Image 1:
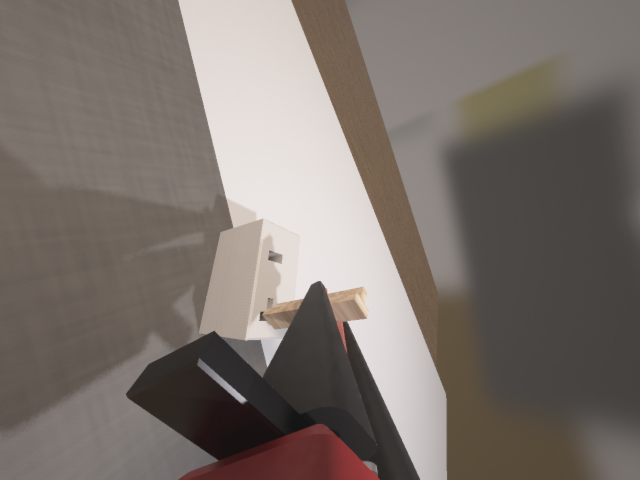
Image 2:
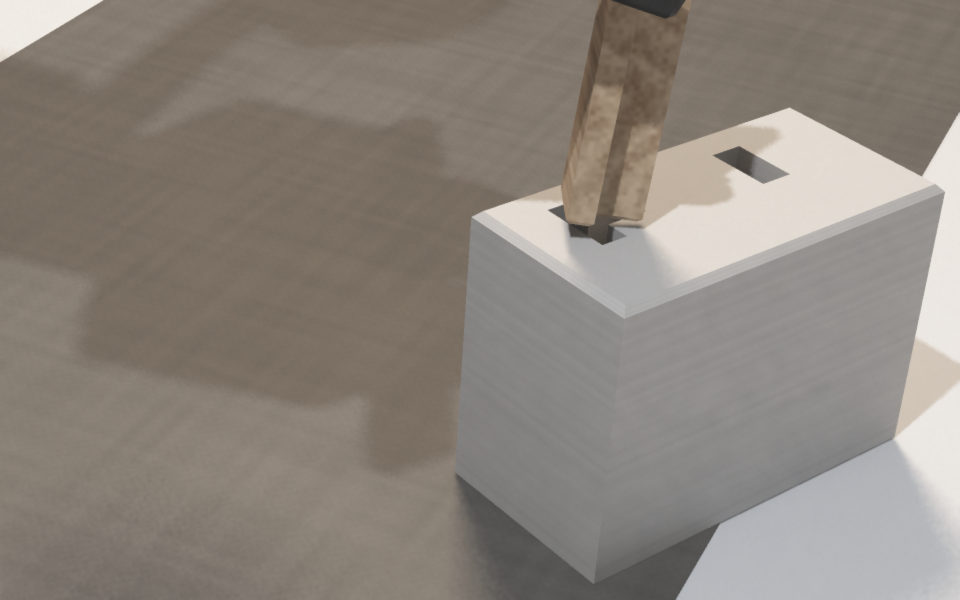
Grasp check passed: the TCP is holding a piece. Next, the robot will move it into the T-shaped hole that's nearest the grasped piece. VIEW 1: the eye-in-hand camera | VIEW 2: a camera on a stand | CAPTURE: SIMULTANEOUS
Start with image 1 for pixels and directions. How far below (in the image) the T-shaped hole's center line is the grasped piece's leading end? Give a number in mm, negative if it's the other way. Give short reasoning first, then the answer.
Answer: Leading end at (272, 314), T-shaped hole at (269, 309)
Gap along the axis ≈ 2.0 mm
Pushed straight in, it lands at (270, 313)
Its miss has a component of 4.3 px toward the bottom of the picture
Scale that way ≈ 1.62 px/mm
Offset = 4.3 / 1.62 = 2.7 mm
=> 2.7
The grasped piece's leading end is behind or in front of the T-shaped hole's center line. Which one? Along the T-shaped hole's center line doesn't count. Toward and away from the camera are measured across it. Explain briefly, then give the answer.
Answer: Image 1: leading end at (272, 314), T-shaped hole at (269, 309)
Image 2: leading end at (601, 213), T-shaped hole at (605, 216)
Let g be the gap along the axis, d the offset away from image 1's camera, and s the offset downward in image 1
s ≈ 2.7 mm
In image 1 it looks 2.4 mm out along the axis: 0.66 g + 0.75 d - 0.01 s = 2.4
In image 2 it looks 0.3 mm out along the axis: 0.88 g - 0.33 d - 0.35 s = 0.3
Solving: g = 2.0 mm, d = 1.5 mm
=> Behind
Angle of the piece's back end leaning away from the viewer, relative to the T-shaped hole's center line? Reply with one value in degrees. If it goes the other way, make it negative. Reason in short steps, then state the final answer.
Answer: Leading end at (272, 314)
50 mm back along its center line: (338, 303)
If it were straight, that would be at (338, 316)
The difference has a component of 0.2 px away from the viewer
At about 1.01 px/mm, that's 0.2 / 1.01 = 0.2 mm
Its back end leans asin(0.2 / 50) = 0° that way
=> 0
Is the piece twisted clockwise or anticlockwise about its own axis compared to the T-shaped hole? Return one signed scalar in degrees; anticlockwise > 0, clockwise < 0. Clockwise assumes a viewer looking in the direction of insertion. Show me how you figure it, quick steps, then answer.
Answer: Across its leading end, its midline runs from (267, 307) to (277, 320)
Matched to the T-shaped hole, that would run from (265, 313) to (279, 314)
So it's rolled about 38° clockwise
=> -38
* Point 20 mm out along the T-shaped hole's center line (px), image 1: (291, 310)
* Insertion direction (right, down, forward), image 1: [-0.81, 0.16, 0.57]
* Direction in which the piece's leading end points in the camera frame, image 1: [-0.81, 0.29, 0.52]
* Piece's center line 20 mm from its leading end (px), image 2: (624, 103)
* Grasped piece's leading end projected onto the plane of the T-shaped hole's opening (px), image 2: (600, 224)
